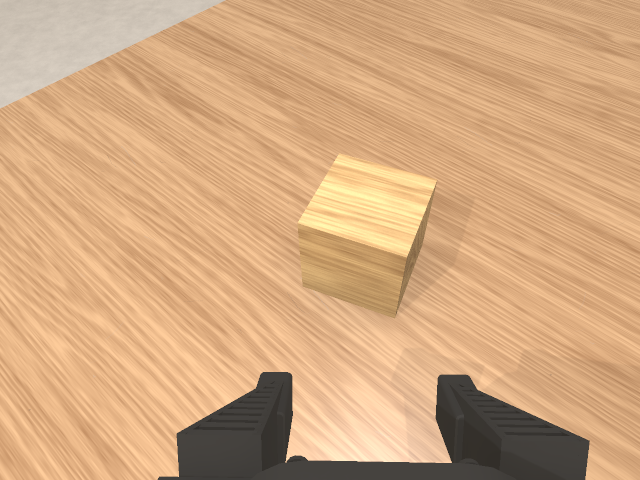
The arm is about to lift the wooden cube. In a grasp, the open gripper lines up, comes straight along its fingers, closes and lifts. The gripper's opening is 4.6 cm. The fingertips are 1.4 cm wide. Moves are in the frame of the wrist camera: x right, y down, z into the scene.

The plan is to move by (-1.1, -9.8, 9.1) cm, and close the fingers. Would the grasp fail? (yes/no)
yes

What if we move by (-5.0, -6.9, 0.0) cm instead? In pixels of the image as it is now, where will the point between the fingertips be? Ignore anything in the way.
(207, 180)
